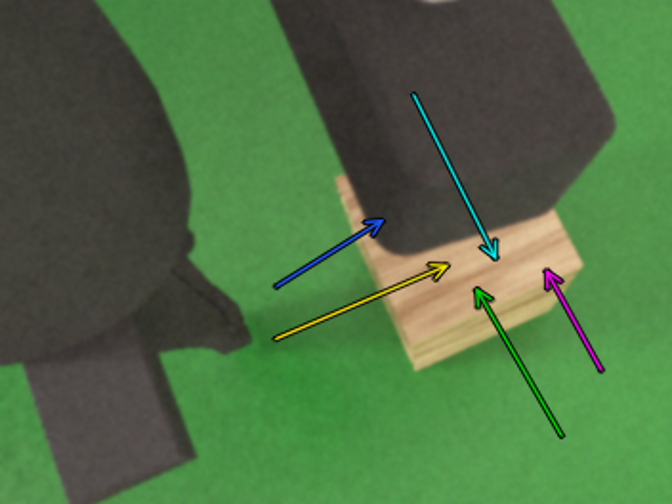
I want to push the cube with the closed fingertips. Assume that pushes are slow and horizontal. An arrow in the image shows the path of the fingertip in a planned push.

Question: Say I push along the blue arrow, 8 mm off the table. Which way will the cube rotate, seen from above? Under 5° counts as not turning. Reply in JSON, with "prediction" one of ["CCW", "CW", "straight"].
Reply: {"prediction": "CW"}
